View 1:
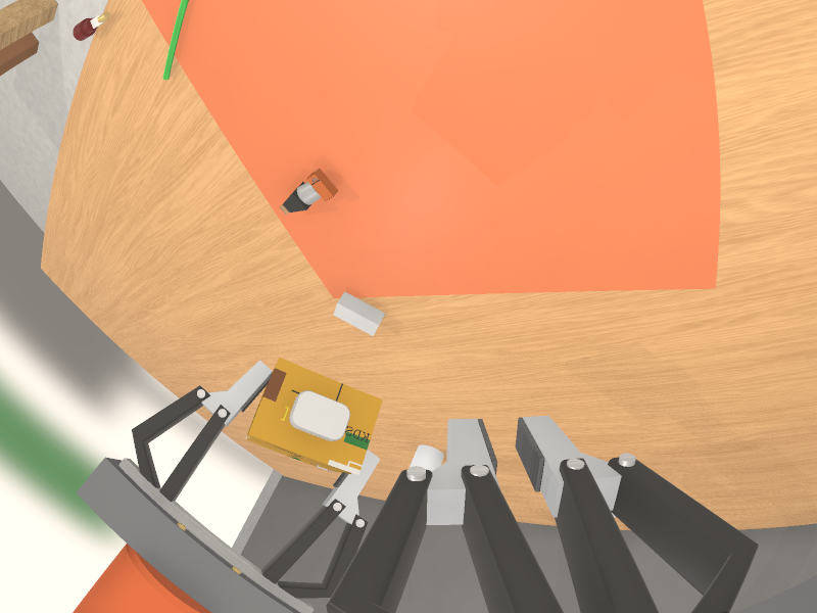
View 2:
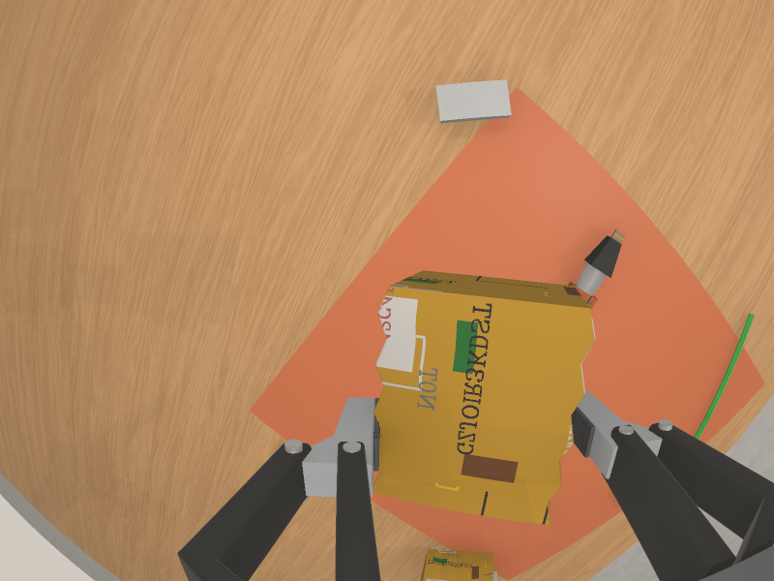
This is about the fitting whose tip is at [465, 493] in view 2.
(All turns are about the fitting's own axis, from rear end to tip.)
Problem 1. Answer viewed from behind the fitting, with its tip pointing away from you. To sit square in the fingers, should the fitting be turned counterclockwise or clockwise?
counterclockwise

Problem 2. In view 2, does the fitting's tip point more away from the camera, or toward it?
away
